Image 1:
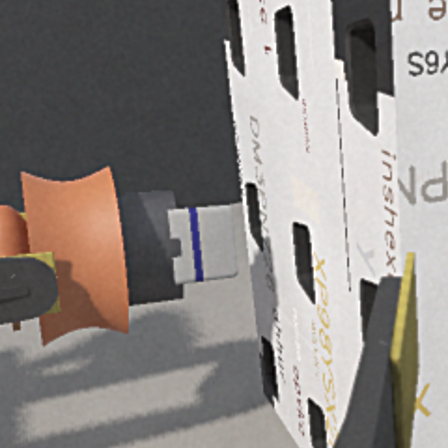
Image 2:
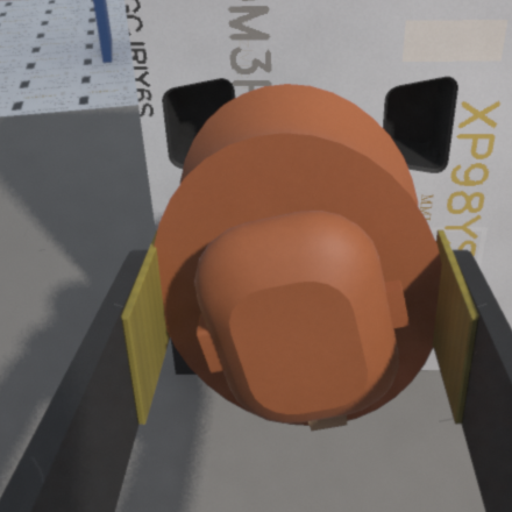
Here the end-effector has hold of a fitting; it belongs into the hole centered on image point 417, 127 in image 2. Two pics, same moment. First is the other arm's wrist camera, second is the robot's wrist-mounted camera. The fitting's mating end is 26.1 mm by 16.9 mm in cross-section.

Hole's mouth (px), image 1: x=303, y=259
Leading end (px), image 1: x=230, y=239
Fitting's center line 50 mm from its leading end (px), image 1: x=78, y=255
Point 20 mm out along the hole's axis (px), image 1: x=245, y=271
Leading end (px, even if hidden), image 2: x=300, y=154
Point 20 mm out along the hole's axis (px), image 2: x=432, y=159
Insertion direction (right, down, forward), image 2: [-0.03, -0.53, 0.85]
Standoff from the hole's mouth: 16 mm
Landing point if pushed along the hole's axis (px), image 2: x=298, y=127
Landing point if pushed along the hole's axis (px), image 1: x=274, y=232
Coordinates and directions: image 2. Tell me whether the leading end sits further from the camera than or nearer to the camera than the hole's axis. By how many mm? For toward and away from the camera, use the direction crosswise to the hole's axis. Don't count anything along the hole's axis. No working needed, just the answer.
Nearer, 9 mm
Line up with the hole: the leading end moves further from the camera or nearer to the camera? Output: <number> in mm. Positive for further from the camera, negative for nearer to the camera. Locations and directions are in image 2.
9
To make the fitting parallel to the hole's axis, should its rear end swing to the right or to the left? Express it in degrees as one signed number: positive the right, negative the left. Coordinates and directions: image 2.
0
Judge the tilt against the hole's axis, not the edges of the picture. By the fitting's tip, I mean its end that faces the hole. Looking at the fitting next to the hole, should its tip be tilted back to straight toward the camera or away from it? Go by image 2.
Its tip should be tilted back toward the camera.
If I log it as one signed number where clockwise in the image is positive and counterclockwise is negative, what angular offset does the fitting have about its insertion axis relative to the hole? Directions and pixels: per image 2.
-13°
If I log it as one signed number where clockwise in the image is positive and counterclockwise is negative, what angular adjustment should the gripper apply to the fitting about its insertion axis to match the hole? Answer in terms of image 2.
13°
